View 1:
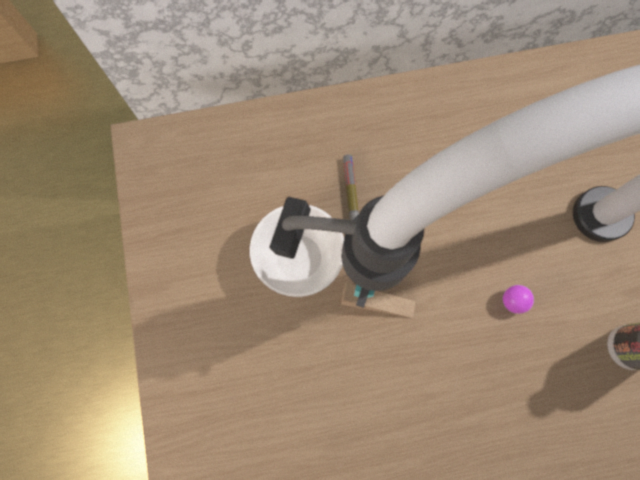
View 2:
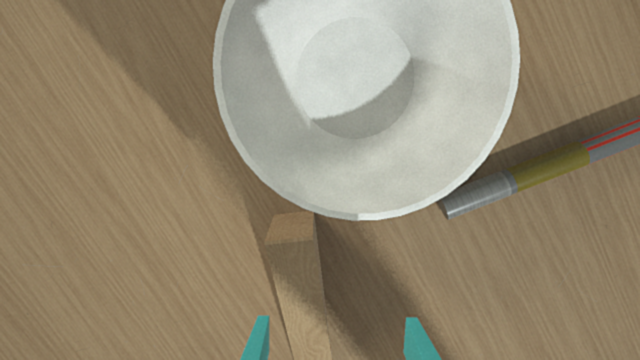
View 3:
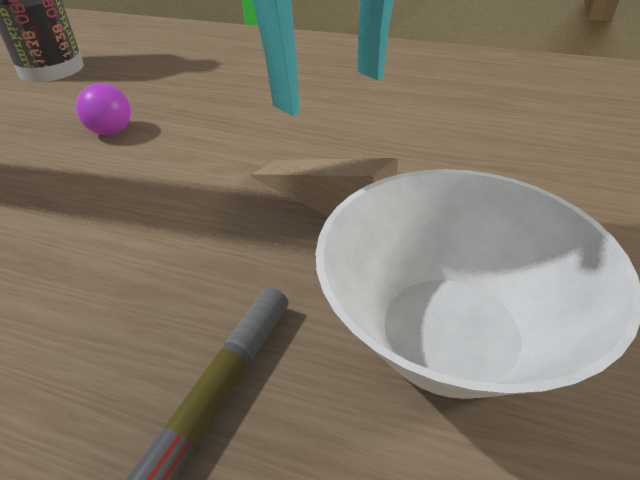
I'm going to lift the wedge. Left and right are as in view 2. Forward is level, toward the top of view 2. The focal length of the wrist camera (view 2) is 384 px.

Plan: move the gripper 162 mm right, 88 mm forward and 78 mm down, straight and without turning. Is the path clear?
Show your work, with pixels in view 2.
Path of the gripper's tip: (337, 334) to (617, 111)
Height above the table: 96 mm to 19 mm
After 101 mm, a finger hits the bowl at (445, 186).
Answer: No.

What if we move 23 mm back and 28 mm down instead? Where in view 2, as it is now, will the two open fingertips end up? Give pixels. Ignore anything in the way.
(277, 341) and (390, 342)

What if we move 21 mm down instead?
(274, 306) and (394, 308)

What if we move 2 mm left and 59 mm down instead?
(279, 270) and (378, 272)

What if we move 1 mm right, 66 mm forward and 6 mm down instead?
(268, 174) and (410, 177)

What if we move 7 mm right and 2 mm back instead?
(286, 337) and (421, 339)
